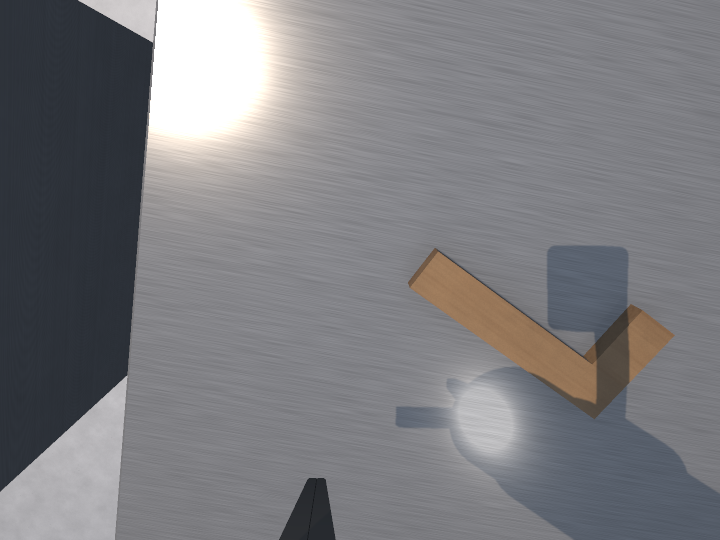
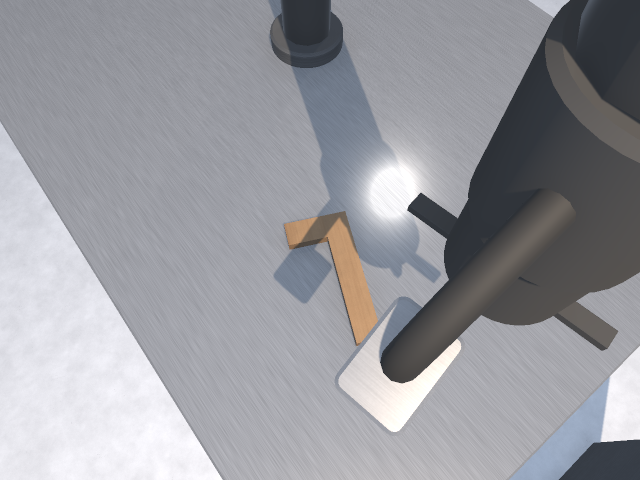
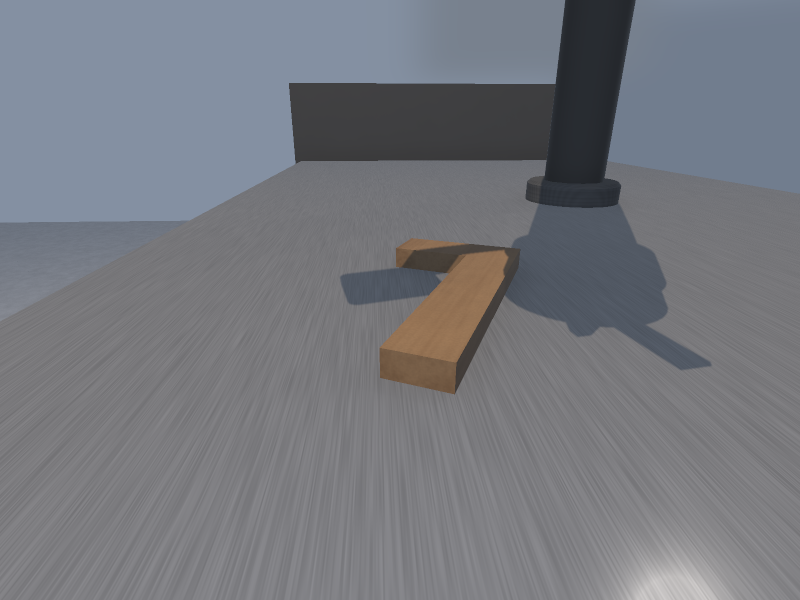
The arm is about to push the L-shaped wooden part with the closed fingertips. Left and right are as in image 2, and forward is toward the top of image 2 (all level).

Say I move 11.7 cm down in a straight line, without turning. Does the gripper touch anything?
No.
